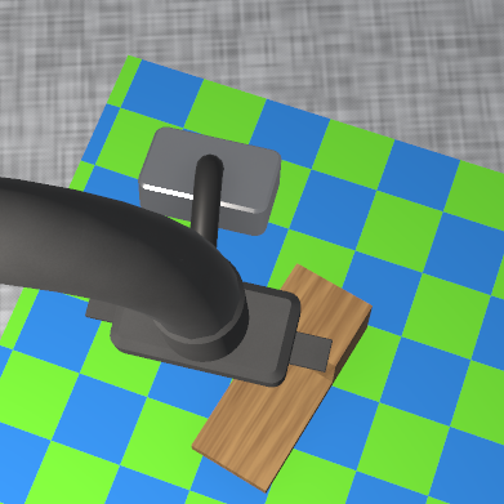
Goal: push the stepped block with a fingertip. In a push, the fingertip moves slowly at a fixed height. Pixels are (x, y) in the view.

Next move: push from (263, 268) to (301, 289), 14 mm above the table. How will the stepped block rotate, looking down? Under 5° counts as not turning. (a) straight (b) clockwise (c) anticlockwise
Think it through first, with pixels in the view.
In the view, it goes mostly right.
The center of mass is at (299, 350).
The push's line passes above the center of mass.
Pushing right, above the center of mass, turns it clockwise.
Answer: b
